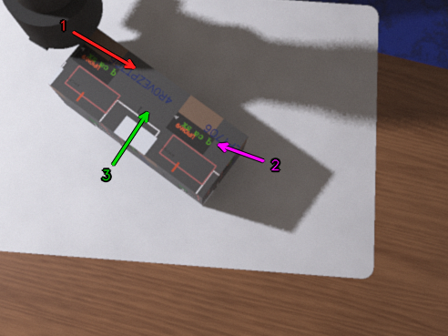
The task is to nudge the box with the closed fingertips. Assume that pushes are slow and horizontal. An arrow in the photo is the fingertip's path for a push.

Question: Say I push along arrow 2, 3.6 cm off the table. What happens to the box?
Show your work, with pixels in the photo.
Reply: The push goes from (263, 160) to (219, 145).
In the photo, it goes mostly left.
The center of mass is at (150, 119).
The push's line passes through the center of mass.
Pushing left, through the center of mass, slides it with almost no turn.
Answer: It slides along with almost no turn.
